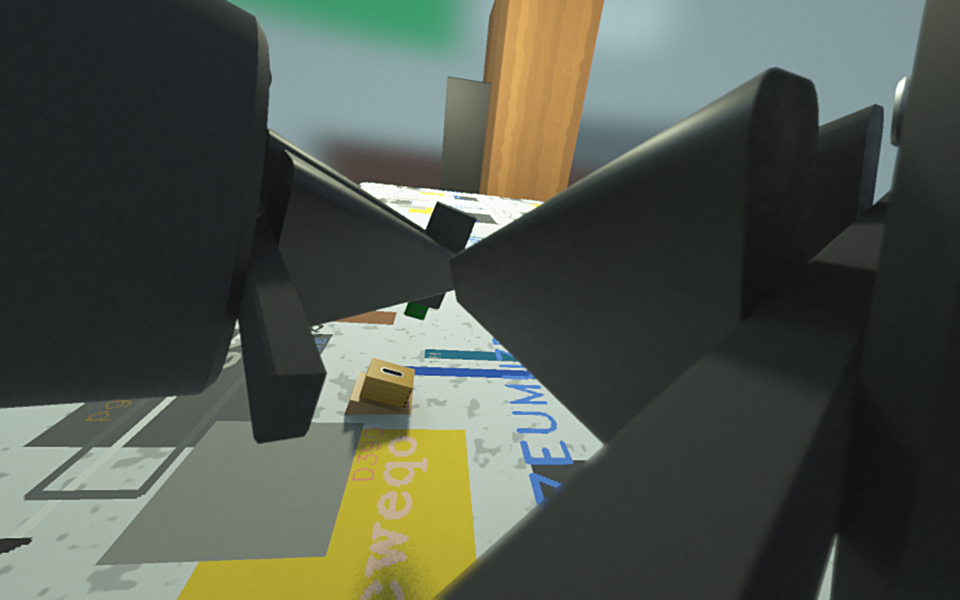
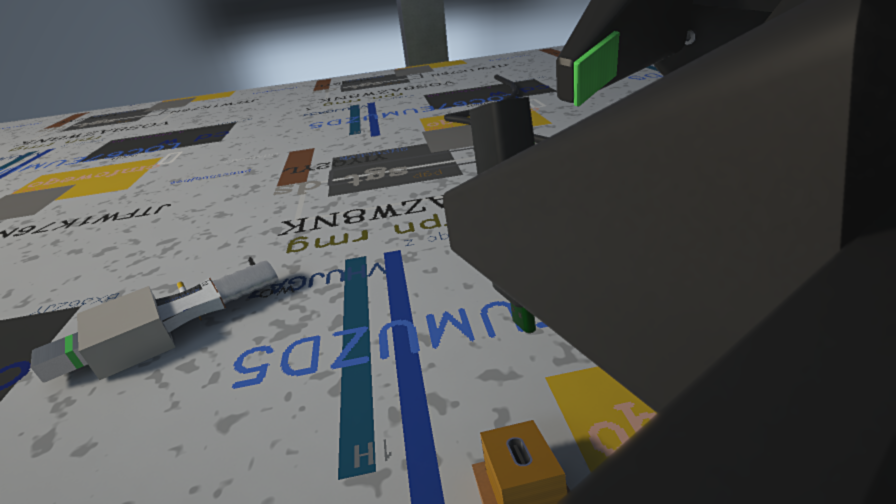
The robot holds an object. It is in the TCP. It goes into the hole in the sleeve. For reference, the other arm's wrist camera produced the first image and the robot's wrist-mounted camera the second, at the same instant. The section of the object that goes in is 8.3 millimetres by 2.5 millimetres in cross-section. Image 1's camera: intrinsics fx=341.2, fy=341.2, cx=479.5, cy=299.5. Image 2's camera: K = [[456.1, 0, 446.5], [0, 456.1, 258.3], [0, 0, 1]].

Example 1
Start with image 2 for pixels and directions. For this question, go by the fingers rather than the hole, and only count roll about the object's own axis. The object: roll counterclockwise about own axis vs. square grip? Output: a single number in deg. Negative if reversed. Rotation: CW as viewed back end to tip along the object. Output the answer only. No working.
-24

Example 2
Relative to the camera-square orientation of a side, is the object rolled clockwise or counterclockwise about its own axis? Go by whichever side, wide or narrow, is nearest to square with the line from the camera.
Counterclockwise

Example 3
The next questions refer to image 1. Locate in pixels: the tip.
(413, 317)

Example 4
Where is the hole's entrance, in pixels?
(392, 372)

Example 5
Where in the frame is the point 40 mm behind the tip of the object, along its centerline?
(453, 218)

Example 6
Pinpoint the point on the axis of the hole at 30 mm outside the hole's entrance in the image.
(416, 311)

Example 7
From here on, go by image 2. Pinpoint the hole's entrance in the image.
(518, 451)

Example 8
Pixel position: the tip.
(524, 325)

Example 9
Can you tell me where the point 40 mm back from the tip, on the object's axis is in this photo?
(499, 123)

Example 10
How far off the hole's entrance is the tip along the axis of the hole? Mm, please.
29.5 mm

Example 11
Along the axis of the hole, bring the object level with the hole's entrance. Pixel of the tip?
(539, 448)

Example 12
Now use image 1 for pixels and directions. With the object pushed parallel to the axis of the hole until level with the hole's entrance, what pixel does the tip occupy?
(389, 378)

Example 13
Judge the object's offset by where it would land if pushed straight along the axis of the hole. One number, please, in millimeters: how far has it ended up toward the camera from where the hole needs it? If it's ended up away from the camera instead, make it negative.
+4.4 mm

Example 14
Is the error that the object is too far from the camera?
No
